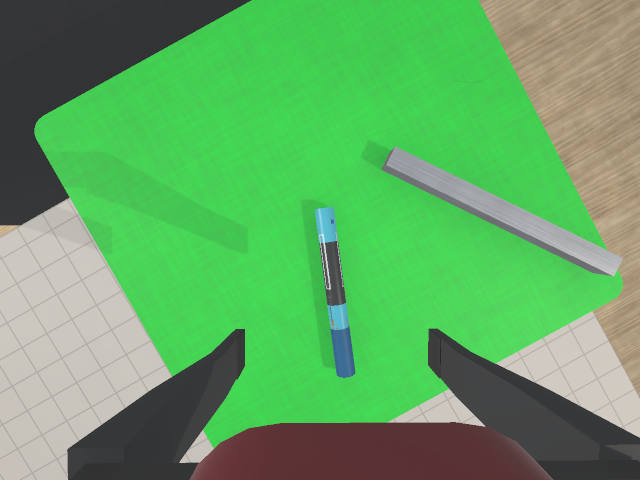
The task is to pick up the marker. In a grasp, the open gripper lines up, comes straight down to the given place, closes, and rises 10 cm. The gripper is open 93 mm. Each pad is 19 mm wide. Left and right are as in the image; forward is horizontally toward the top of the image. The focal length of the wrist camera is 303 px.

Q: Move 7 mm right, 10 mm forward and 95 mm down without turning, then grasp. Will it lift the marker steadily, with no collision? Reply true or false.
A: false

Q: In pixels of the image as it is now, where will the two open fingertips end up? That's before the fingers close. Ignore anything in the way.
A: (280, 291) and (394, 291)

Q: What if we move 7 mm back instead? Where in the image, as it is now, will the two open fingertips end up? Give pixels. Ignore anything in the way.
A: (245, 360) and (427, 360)

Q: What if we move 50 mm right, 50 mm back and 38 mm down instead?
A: (337, 402) and (482, 401)

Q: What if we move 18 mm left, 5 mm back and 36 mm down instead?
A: (230, 332) and (378, 332)

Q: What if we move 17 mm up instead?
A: (236, 361) and (441, 361)

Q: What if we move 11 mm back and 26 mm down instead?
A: (255, 349) and (412, 349)

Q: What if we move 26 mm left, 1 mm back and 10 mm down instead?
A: (200, 341) and (372, 340)

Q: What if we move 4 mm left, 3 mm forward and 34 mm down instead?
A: (251, 321) and (401, 321)

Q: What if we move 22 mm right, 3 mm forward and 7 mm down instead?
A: (290, 335) and (465, 335)
